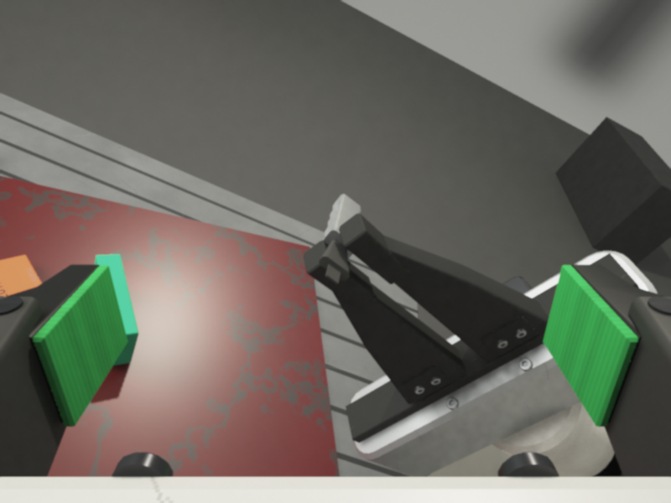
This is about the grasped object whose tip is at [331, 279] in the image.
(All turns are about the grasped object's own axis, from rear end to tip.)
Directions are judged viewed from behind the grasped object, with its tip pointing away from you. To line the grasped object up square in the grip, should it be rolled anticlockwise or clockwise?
anticlockwise
